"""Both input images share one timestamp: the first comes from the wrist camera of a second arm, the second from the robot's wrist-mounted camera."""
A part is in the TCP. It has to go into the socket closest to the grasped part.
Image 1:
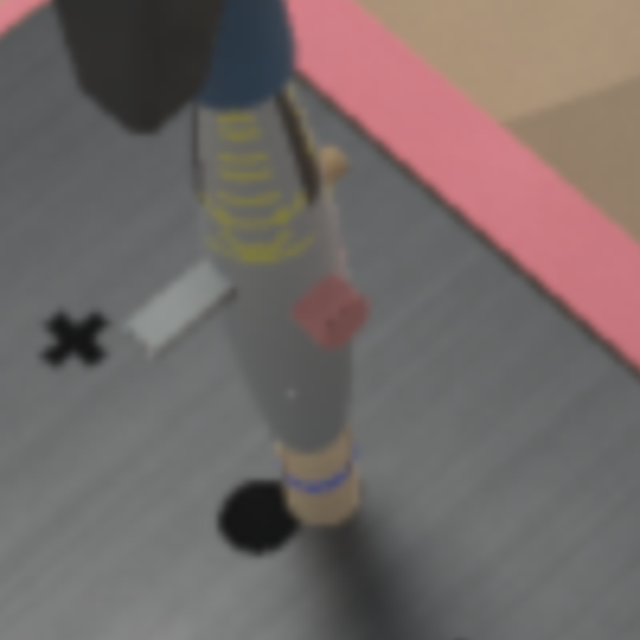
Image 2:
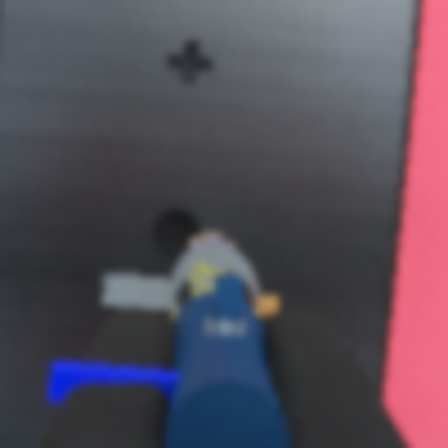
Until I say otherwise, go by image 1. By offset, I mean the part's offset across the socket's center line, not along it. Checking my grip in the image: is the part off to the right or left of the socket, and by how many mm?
Right, 4 mm
